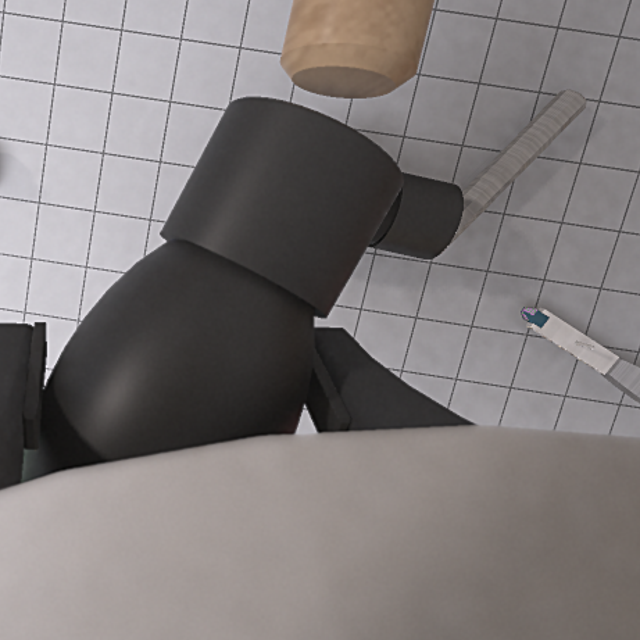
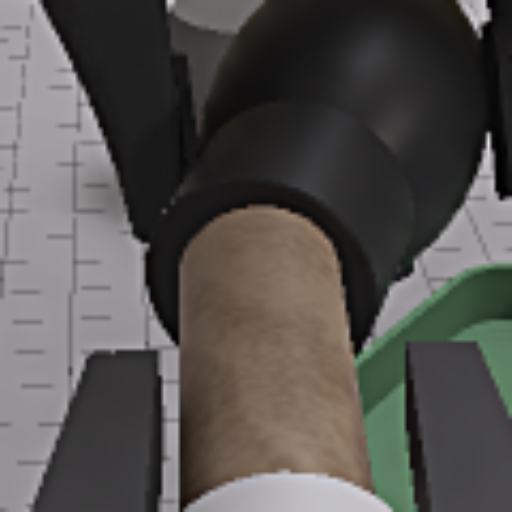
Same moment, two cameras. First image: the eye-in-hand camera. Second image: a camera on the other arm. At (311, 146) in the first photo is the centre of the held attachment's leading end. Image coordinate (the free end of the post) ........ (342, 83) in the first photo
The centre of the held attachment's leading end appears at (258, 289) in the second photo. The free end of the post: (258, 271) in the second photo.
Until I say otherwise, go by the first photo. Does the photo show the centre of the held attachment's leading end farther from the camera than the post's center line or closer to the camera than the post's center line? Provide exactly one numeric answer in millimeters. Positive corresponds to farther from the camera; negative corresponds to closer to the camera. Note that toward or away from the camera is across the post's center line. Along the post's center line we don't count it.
4.9
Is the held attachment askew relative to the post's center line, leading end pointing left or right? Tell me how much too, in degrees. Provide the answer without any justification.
right, 16.0°
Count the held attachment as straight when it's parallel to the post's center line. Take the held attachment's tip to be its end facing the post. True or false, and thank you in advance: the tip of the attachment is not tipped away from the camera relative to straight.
False
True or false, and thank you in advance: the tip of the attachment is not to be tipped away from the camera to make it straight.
True
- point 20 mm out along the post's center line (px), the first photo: (301, 259)
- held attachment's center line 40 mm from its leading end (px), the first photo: (155, 428)
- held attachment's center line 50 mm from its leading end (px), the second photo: (369, 80)
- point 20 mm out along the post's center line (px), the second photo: (250, 176)
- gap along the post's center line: 6.2 mm
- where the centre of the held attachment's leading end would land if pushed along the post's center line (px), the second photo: (261, 321)
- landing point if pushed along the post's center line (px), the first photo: (323, 94)
